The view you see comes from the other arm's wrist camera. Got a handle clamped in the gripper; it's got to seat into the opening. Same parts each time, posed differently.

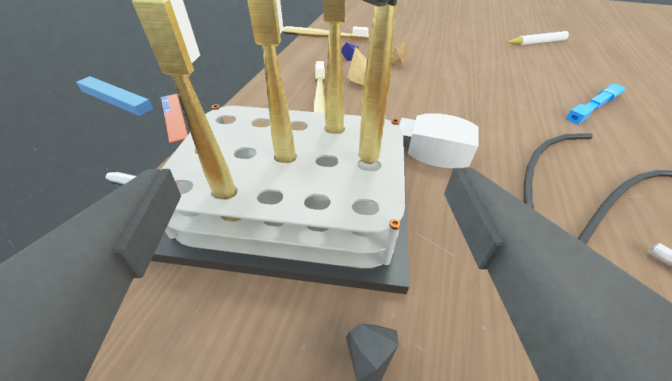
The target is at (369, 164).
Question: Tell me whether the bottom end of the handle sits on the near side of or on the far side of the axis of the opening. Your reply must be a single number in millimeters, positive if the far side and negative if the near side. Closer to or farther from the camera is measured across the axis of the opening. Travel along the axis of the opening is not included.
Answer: +1.7

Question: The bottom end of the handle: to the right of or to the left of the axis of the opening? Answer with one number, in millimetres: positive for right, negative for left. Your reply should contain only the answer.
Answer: -0.9
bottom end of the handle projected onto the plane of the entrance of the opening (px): (368, 162)

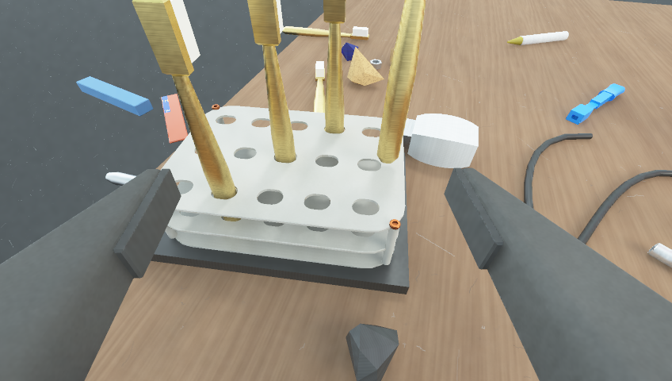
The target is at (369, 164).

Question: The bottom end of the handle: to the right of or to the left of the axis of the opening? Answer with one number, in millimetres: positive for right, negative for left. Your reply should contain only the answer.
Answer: +9.8
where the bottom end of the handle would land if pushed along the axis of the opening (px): (385, 166)

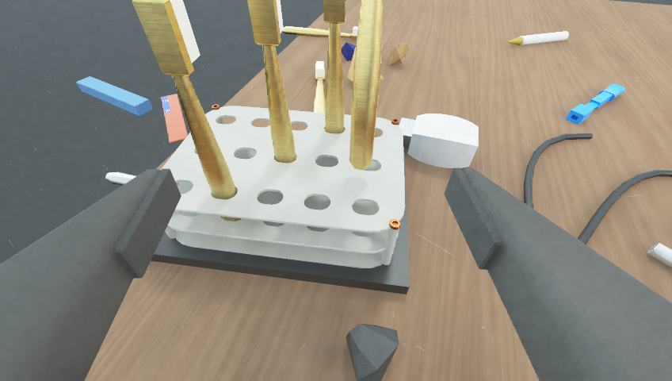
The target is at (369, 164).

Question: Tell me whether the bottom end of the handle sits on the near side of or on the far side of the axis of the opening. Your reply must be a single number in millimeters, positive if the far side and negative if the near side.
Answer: -11.3

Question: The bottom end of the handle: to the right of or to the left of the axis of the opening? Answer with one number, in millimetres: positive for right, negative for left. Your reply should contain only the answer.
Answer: -5.2
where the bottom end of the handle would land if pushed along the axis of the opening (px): (359, 176)

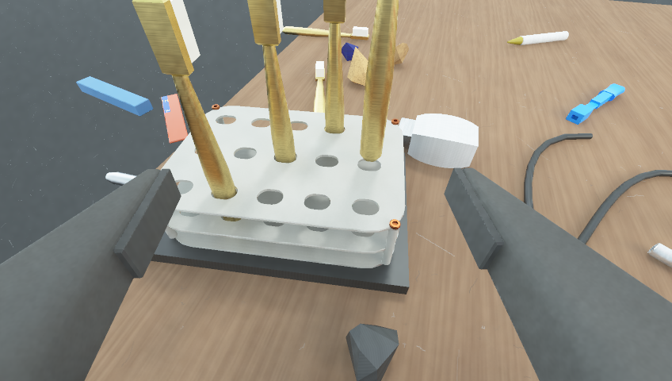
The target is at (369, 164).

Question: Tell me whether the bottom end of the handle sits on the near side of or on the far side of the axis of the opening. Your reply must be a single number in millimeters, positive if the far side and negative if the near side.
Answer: 0.0

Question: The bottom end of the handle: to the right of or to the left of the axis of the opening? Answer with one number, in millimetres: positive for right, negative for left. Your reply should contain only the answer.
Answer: 0.0
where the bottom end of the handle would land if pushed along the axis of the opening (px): (369, 164)

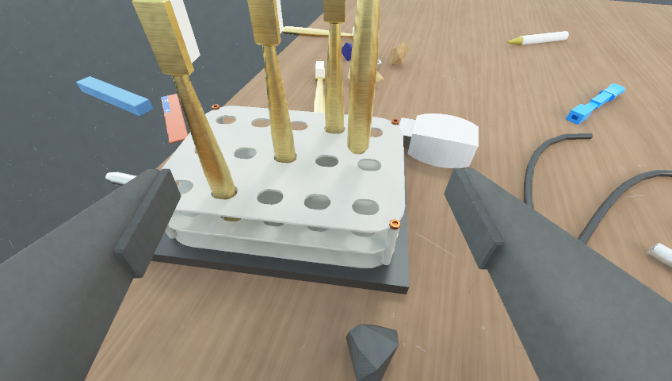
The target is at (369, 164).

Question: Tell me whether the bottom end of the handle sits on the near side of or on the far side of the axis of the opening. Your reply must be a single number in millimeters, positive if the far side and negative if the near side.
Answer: +0.4

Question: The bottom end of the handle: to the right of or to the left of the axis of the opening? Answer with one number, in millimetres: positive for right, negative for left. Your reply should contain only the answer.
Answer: -7.7
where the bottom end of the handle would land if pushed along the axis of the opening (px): (356, 163)

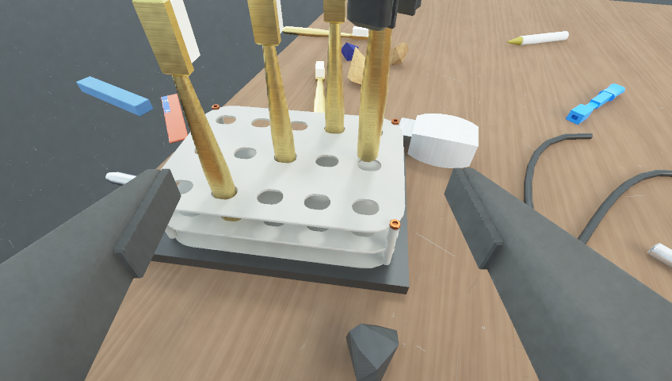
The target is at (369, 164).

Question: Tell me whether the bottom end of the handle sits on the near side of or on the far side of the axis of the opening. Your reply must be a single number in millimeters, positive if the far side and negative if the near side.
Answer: +4.8

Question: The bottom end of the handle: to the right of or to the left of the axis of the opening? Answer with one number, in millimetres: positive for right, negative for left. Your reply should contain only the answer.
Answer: -1.8
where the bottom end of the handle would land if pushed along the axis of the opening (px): (366, 159)

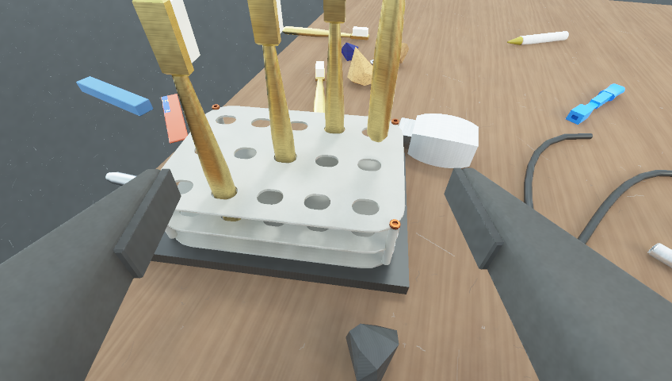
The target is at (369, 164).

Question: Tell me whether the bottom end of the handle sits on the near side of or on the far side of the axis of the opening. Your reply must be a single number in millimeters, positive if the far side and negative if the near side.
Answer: +11.0

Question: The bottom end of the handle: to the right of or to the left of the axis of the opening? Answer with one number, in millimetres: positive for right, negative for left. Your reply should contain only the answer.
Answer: +2.4
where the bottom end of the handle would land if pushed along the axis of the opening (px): (374, 153)

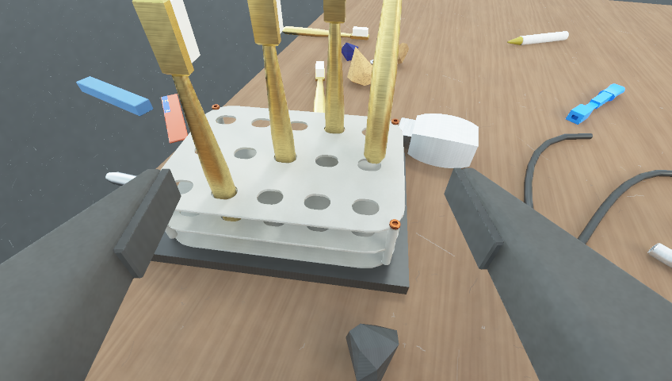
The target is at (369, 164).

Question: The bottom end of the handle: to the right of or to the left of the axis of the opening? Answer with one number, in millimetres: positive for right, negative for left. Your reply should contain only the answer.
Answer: +2.4
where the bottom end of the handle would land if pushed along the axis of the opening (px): (373, 165)
